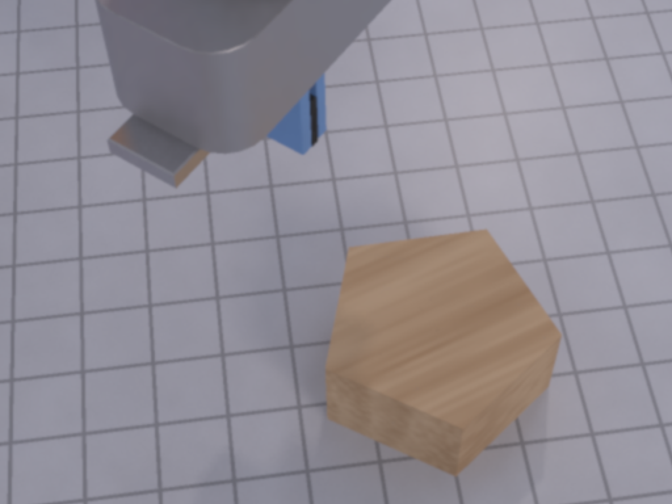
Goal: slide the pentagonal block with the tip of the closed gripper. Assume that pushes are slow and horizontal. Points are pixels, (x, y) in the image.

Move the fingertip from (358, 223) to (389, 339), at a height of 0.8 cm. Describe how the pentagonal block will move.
It slides, and turns counterclockwise by about 30° (seen from above).

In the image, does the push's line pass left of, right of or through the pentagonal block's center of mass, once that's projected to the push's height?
Left of it

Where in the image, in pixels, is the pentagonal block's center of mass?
(434, 345)
